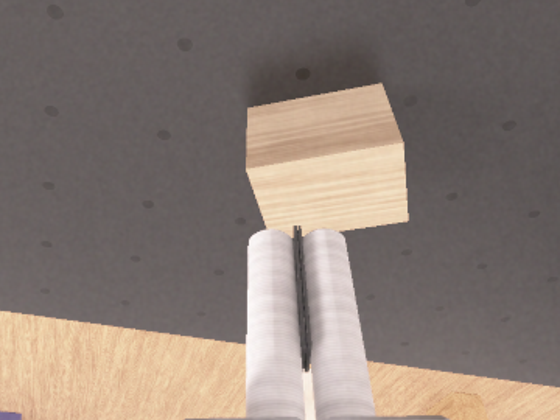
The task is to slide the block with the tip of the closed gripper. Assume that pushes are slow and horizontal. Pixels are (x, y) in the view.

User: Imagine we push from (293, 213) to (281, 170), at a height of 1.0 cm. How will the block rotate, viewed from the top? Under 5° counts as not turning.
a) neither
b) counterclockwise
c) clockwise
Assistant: c
